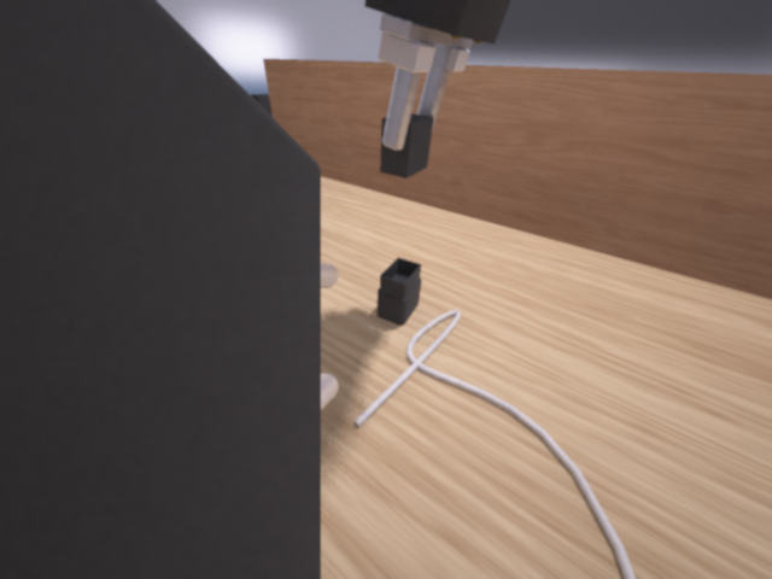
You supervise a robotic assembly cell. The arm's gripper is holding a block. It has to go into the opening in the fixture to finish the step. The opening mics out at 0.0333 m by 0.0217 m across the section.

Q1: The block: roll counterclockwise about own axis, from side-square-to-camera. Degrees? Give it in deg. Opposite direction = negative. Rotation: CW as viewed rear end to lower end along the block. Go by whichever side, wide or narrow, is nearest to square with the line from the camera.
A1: -27
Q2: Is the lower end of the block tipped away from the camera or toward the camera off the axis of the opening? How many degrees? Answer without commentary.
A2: Away, 2 degrees
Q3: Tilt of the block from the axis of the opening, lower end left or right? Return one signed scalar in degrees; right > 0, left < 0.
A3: -1
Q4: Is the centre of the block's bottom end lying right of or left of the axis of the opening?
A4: Left
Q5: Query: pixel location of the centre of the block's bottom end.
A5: [404, 169]
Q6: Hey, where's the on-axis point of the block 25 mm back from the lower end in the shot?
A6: [407, 131]
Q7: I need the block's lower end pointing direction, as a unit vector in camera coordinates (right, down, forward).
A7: [-0.05, 0.78, 0.62]
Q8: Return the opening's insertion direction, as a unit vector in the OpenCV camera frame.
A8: [-0.04, 0.81, 0.59]
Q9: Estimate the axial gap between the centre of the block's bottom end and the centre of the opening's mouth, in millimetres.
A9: 83.1 mm
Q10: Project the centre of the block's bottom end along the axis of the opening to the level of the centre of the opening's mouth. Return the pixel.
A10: [397, 267]
